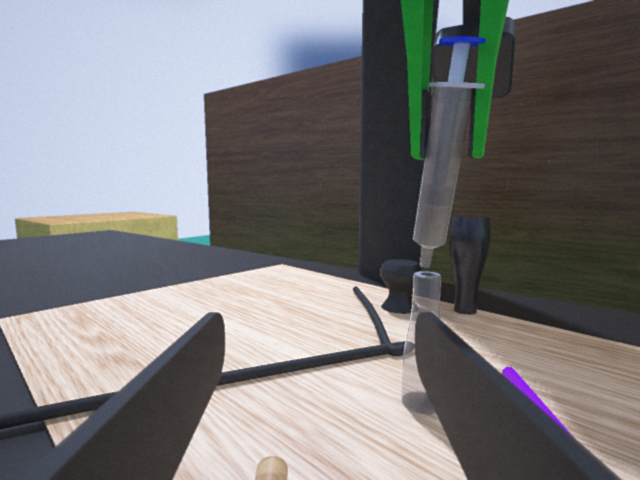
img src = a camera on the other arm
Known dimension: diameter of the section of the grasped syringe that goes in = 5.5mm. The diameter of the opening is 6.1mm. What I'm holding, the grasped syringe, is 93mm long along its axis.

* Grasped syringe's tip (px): (424, 265)
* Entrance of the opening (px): (427, 274)
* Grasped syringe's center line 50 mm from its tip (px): (442, 157)
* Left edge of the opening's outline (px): (420, 273)
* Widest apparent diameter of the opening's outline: 14 px
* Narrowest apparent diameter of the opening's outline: 3 px
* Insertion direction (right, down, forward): [0.00, 0.99, 0.15]
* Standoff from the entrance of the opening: 2.8 mm
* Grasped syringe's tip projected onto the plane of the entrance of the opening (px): (424, 271)

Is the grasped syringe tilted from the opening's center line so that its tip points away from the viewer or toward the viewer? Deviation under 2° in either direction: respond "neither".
Away

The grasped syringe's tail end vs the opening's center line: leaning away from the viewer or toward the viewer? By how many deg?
Toward, 12°

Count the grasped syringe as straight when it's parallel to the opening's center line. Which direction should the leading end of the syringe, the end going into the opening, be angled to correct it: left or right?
right

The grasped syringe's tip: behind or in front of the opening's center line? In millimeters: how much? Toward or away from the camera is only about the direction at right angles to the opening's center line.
Behind, 4.6 mm

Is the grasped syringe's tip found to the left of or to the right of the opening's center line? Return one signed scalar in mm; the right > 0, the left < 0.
-1.3

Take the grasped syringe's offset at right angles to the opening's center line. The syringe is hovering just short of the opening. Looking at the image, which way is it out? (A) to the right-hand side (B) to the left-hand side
B
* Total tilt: 14°
